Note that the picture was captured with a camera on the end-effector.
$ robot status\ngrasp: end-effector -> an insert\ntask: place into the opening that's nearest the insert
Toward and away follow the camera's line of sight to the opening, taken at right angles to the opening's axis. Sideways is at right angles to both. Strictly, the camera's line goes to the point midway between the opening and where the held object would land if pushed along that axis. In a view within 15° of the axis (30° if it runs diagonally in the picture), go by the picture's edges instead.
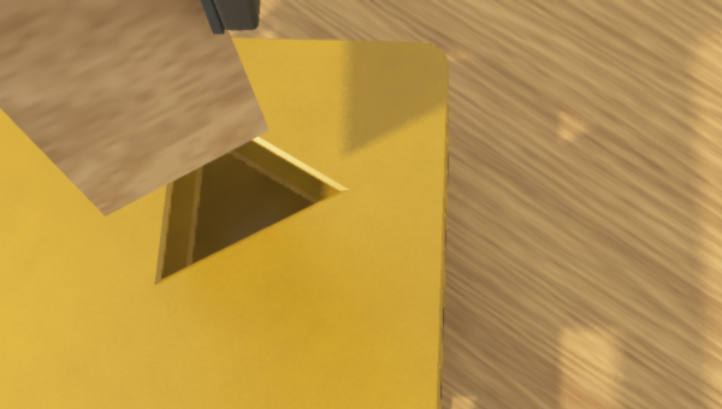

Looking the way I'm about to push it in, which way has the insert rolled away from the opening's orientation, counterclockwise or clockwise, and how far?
Counterclockwise, 2°.
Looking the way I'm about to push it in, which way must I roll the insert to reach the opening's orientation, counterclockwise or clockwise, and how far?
Clockwise, 2°.
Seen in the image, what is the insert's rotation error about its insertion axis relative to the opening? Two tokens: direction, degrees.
anticlockwise 2
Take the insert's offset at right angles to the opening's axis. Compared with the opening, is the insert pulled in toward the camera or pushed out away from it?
Pushed out
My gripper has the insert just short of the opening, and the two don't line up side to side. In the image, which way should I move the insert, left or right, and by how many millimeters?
Right, 5.1 mm
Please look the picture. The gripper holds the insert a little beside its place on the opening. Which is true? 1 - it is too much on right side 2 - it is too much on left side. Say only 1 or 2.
2
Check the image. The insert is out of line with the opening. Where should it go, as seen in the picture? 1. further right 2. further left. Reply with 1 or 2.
1
